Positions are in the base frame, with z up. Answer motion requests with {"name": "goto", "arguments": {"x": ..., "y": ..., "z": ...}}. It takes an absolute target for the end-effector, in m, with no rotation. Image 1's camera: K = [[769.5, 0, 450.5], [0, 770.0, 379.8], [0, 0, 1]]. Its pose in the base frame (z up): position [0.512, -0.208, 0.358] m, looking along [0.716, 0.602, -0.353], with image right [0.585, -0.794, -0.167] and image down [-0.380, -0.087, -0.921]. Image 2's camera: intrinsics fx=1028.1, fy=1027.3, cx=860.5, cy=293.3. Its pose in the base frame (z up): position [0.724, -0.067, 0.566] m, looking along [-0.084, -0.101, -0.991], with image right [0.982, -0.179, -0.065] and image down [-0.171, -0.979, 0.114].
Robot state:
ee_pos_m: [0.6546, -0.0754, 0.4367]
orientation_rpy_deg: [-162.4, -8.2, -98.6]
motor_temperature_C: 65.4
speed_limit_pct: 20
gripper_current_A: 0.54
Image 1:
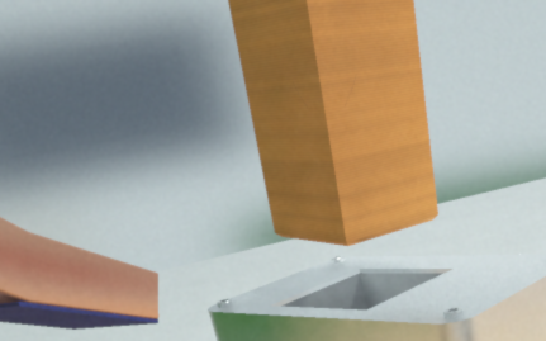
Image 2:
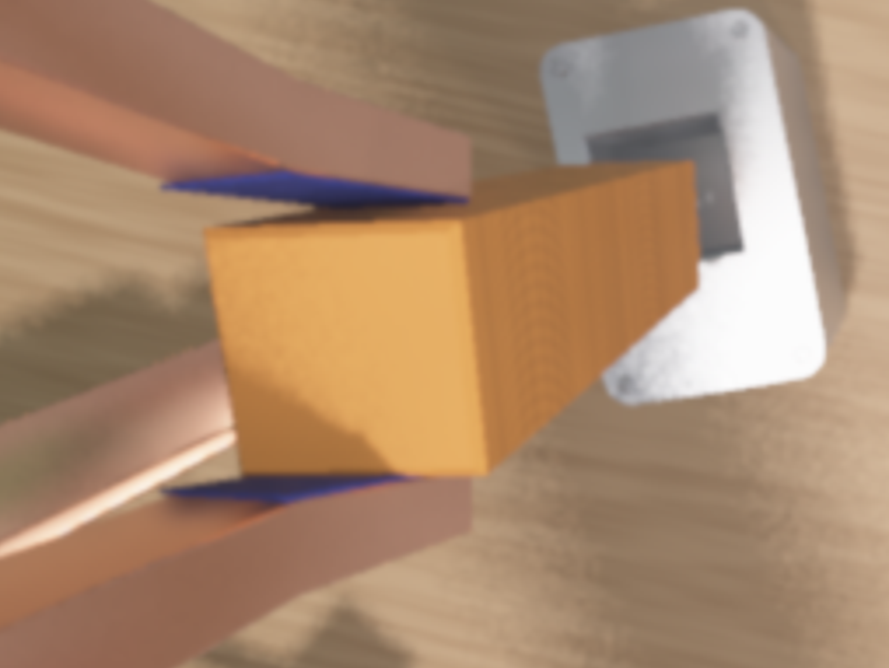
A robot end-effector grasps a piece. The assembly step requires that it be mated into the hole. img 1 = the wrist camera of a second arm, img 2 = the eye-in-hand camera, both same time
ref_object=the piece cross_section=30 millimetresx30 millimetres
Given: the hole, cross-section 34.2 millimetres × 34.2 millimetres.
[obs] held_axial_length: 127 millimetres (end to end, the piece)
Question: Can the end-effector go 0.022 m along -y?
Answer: {"name": "goto", "arguments": {"x": 0.6546, "y": -0.0974, "z": 0.4367}}
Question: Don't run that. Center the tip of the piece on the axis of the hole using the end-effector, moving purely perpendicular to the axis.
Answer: {"name": "goto", "arguments": {"x": 0.6583, "y": -0.0691, "z": 0.4367}}
